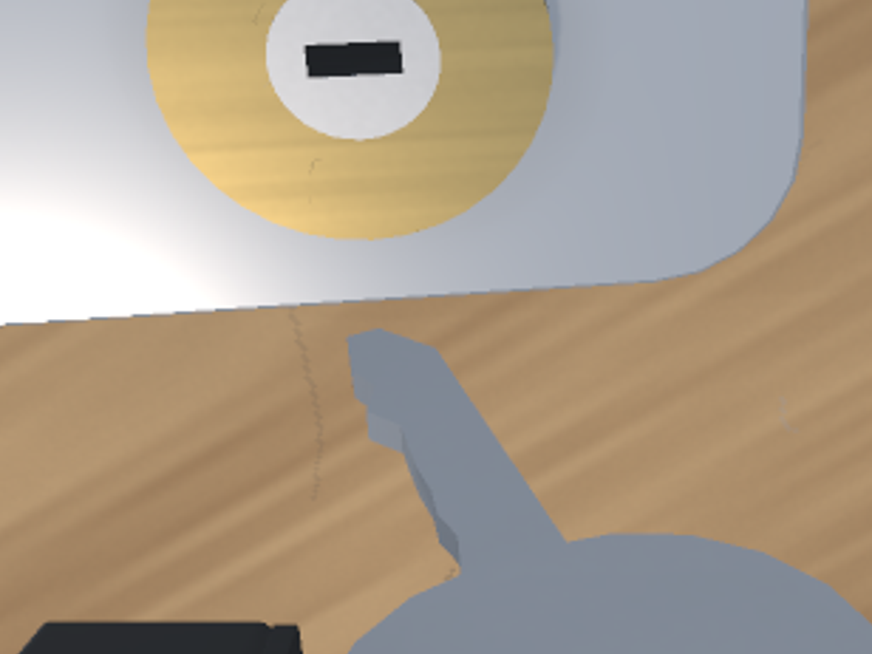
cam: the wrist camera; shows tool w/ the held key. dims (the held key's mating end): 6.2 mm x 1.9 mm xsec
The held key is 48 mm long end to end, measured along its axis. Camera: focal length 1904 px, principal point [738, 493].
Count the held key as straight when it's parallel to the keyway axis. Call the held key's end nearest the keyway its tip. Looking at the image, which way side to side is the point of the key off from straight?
Left

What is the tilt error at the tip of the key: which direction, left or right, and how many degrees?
Left, 19°

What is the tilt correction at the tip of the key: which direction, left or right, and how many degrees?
Right, 19°

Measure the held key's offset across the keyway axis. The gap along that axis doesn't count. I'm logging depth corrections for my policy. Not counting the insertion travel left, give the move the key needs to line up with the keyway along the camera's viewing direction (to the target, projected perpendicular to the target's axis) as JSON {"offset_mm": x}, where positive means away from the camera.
{"offset_mm": -2}

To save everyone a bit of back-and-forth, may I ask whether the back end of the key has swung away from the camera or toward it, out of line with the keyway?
Away

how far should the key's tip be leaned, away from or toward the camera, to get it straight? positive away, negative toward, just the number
+6°
